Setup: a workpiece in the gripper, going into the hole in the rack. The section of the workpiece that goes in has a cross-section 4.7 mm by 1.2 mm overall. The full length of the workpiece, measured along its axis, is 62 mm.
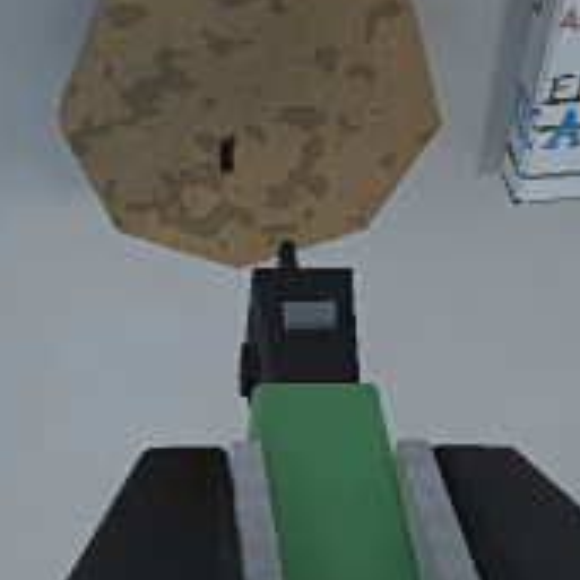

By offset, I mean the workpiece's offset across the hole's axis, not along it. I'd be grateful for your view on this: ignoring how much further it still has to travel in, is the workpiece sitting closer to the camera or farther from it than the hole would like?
closer

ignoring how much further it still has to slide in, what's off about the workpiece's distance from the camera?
it's too close

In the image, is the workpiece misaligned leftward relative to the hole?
No

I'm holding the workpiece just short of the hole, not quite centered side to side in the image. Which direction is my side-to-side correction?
Leftward.
